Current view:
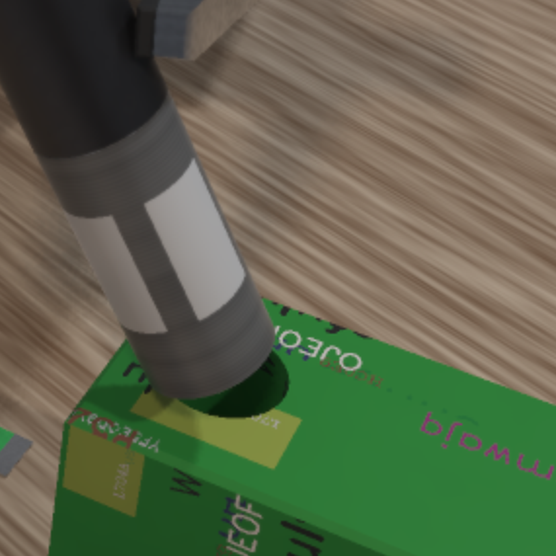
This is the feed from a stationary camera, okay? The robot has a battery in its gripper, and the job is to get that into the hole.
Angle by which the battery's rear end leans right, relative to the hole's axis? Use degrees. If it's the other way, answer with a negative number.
-29
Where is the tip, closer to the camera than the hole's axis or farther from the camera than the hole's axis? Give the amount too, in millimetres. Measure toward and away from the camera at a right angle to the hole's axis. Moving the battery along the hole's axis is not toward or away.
Closer, 10.6 mm
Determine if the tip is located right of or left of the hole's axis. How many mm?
Left, 2.1 mm
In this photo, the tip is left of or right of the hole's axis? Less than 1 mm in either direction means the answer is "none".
Left
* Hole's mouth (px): [223, 372]
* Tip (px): [211, 354]
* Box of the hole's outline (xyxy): [157, 329, 289, 418]
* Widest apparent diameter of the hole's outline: 133 px
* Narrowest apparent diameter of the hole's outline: 86 px
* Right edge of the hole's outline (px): [289, 385]
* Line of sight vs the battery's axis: 55°
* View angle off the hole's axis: 49°
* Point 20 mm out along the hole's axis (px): [244, 262]
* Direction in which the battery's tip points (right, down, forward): [0.40, 0.80, 0.45]
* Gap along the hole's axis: 11.9 mm
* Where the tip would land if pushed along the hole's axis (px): [199, 419]
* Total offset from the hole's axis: 10.8 mm
